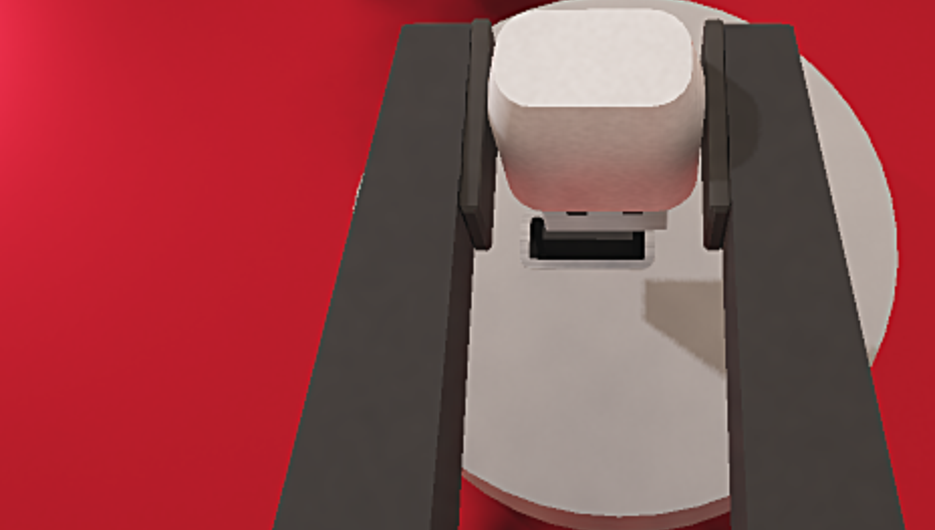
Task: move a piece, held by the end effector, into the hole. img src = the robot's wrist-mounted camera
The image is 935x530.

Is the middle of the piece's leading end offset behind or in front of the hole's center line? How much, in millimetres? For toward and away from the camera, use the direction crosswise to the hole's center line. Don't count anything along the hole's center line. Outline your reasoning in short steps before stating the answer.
Tip at [606, 209], hole at [587, 238]
Gap along the axis ≈ 8.6 mm
Pushed straight in, it lands at [608, 238]
Its miss has a component of 2.1 px toward the viewer
Scale that way ≈ 9.0 px/mm
Offset = 2.1 / 9.0 = 0.2 mm
Answer: In front, 0.2 mm
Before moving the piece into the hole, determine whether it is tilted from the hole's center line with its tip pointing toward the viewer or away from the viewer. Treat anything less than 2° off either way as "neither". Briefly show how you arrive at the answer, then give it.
Tip at [606, 209]
30 mm back along its center line: [594, 75]
If it were straight, that would be at [598, 67]
The difference has a component of 7.2 px toward the viewer
At about 11.63 px/mm, that's 7.2 / 11.63 = 0.6 mm
Its rear end leans asin(0.6 / 30) = 1° that way, so its tip points away from the viewer
Answer: neither
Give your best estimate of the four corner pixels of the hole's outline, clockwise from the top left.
[530, 217], [645, 218], [645, 260], [528, 259]
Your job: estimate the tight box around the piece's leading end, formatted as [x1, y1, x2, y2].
[545, 187, 667, 231]
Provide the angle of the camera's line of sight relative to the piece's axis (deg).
20°
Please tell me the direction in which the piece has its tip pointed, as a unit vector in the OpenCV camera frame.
[0.01, 0.44, 0.90]
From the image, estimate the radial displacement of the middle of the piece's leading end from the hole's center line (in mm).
2.2 mm
